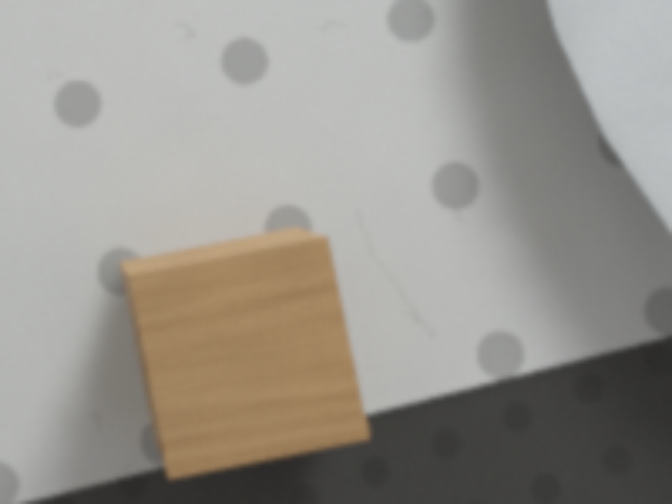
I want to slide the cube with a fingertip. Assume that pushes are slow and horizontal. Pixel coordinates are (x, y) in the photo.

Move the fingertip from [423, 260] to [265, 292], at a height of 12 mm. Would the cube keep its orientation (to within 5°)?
No.
